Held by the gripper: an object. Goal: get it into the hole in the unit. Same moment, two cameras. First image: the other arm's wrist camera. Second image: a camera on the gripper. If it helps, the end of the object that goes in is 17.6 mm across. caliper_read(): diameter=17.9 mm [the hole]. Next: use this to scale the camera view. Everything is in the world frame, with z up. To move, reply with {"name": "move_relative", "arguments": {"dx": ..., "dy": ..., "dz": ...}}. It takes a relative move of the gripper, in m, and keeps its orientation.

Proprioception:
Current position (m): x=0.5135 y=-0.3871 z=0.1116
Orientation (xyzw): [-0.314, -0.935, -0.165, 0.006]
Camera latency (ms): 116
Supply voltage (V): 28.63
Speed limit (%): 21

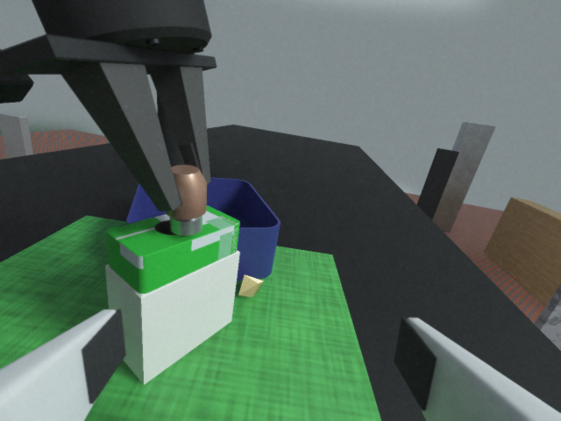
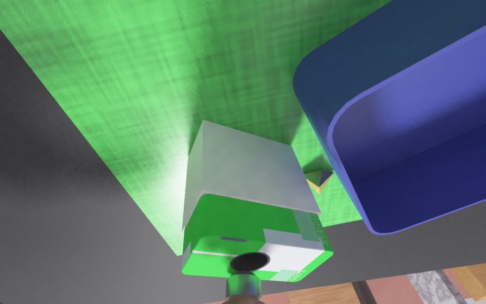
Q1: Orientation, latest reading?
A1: [-0.314, -0.935, -0.165, 0.006]

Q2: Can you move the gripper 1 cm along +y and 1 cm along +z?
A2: {"name": "move_relative", "arguments": {"dx": 0.0000, "dy": 0.0100, "dz": 0.0100}}

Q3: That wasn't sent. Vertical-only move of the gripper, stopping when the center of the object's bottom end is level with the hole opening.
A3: {"name": "move_relative", "arguments": {"dx": 0.0000, "dy": 0.0000, "dz": -0.0018}}
